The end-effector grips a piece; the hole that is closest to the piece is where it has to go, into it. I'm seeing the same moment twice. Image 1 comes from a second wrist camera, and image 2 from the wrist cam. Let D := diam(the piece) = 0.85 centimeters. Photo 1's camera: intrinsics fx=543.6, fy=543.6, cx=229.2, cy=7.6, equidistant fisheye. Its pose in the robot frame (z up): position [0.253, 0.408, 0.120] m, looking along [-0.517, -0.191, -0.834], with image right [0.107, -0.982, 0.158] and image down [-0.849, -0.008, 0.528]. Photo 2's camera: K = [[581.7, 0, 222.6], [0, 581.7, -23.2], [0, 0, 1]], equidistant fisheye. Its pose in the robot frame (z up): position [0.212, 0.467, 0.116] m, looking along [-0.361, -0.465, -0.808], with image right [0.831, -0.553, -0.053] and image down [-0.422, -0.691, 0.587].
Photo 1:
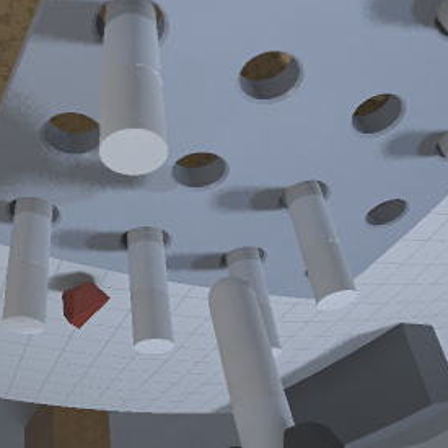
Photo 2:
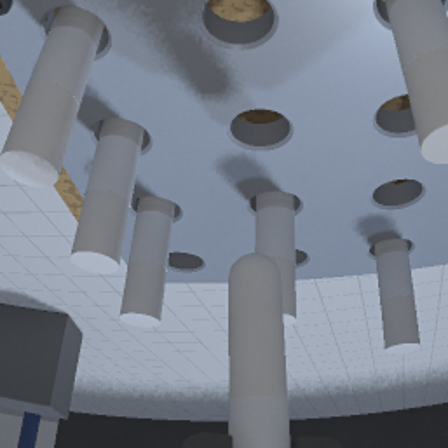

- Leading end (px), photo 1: (227, 280)
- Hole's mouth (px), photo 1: (199, 172)
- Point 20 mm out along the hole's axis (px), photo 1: (212, 252)
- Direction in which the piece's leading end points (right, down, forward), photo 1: [-0.20, -0.50, 0.84]
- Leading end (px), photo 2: (253, 255)
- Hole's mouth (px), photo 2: (260, 131)
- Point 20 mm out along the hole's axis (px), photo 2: (258, 222)
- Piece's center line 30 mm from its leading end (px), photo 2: (259, 430)
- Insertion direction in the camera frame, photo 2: [0.05, -0.59, 0.81]
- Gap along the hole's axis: 25.0 mm
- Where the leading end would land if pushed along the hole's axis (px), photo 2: (256, 140)
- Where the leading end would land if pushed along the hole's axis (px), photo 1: (208, 179)
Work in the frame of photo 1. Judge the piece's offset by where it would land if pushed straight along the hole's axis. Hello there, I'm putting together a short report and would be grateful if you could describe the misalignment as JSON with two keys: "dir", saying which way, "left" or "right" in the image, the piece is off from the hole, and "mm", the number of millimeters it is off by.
{"dir": "right", "mm": 1.8}
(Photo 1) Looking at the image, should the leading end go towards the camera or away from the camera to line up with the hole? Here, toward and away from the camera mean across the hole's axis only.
Towards
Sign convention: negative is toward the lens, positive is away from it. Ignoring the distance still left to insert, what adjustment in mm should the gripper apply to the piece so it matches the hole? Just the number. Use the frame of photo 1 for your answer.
-2.5
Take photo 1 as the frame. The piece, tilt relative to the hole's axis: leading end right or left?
Left
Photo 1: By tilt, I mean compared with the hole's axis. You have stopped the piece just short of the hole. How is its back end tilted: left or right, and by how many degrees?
Right, 3°
